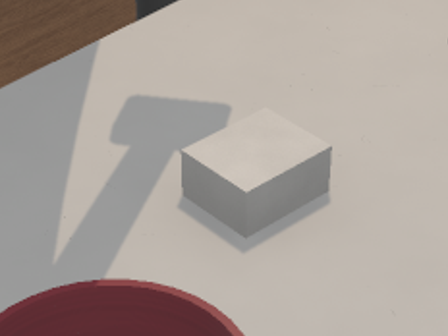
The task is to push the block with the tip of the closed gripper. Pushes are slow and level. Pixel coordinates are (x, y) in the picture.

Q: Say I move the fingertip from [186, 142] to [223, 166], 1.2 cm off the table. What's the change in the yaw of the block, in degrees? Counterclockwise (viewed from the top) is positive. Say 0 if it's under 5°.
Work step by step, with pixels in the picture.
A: In the picture, it goes mostly right.
The center of mass is at [256, 170].
The push's line passes below the center of mass.
Pushing right, below the center of mass, turns it counterclockwise.
Answer: 11
